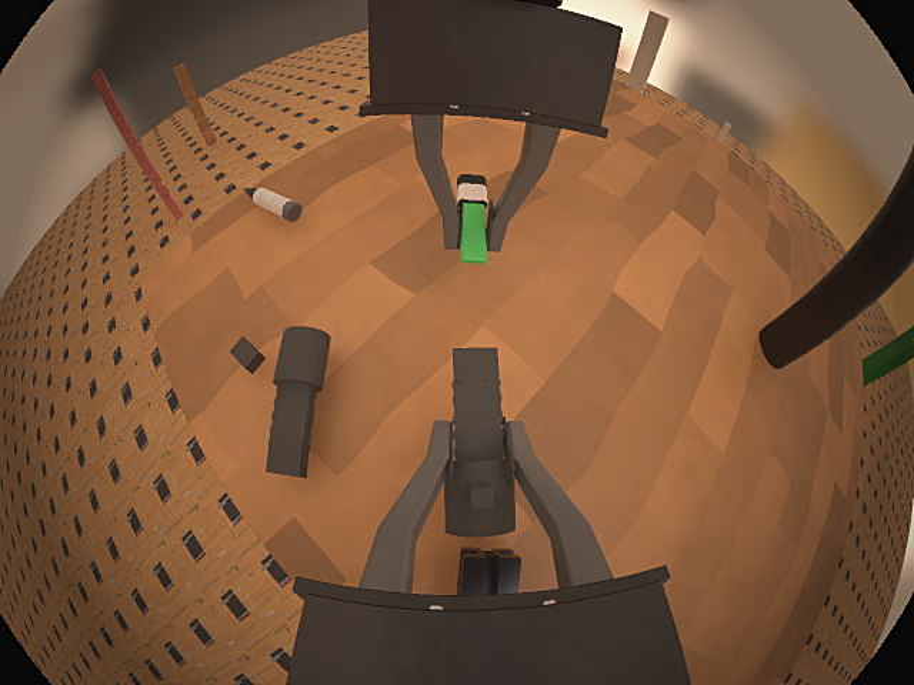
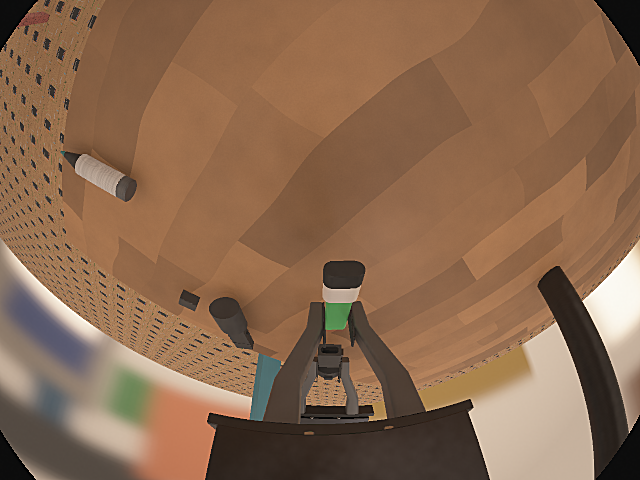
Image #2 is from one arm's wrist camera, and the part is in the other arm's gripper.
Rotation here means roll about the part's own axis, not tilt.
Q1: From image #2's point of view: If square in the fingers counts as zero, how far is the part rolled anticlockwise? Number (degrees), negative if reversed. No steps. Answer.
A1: -1
